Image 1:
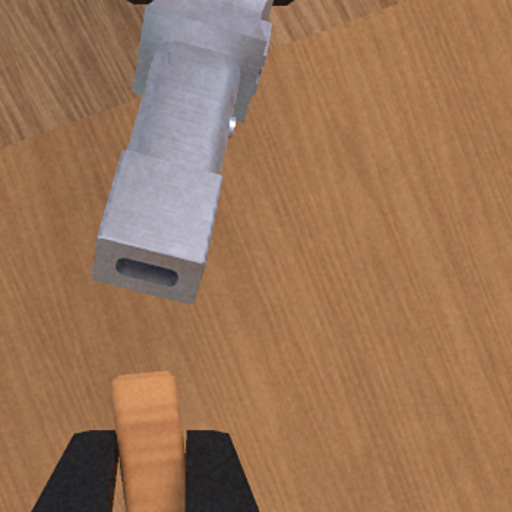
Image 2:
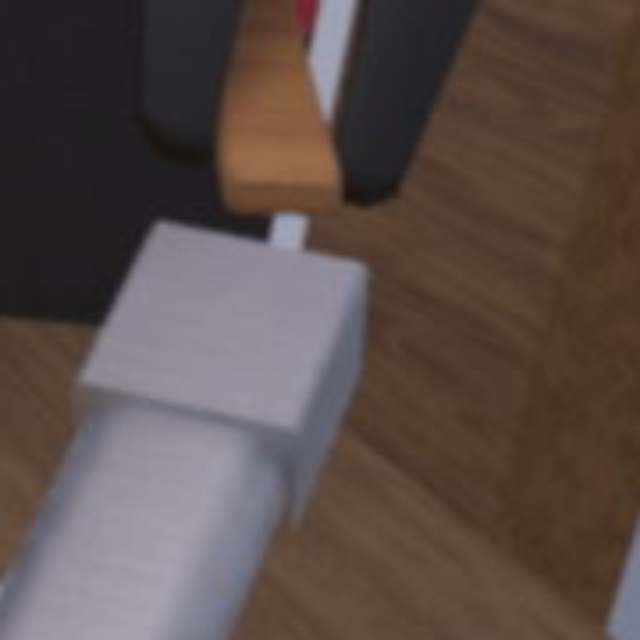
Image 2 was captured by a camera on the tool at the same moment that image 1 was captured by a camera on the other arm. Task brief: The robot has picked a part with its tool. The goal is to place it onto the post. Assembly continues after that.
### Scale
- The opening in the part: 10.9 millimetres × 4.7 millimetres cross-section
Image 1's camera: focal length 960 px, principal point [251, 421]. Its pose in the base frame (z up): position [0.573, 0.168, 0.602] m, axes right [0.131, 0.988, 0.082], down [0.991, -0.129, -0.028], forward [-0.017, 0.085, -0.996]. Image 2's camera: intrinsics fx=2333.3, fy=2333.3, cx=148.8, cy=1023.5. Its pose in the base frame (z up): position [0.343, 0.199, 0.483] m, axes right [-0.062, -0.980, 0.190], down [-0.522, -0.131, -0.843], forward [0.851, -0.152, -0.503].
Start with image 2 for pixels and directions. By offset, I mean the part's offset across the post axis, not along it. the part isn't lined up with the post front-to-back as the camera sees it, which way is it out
back, away from the camera
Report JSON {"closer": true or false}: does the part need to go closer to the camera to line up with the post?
{"closer": true}
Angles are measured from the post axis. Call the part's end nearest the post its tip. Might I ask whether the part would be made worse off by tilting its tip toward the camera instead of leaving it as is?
Yes
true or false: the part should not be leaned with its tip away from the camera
false
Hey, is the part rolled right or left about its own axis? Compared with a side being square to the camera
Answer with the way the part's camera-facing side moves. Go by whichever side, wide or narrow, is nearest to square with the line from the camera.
left
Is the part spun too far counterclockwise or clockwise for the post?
Counterclockwise
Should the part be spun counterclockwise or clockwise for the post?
Clockwise
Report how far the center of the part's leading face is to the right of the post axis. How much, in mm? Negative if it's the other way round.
-3.9
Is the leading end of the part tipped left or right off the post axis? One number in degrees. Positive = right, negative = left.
+24
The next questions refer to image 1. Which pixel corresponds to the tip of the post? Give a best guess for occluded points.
[142, 374]
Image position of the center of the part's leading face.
[147, 272]
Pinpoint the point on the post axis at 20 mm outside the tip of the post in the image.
[127, 259]
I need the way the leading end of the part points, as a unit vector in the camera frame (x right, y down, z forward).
[-0.13, 0.85, -0.51]
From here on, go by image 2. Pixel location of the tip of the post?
[283, 194]
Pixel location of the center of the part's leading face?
[258, 300]
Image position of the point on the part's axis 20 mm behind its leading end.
[185, 459]
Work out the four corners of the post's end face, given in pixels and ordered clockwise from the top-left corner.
[238, 180], [331, 184], [328, 209], [235, 205]
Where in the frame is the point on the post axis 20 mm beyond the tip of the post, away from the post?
[302, 282]
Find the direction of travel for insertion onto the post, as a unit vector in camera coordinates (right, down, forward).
[-0.03, -0.64, 0.77]
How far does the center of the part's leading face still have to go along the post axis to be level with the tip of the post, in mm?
18.4 mm
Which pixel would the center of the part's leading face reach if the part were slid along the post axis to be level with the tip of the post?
[244, 219]
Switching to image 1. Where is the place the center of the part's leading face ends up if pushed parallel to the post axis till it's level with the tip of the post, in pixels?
[160, 376]
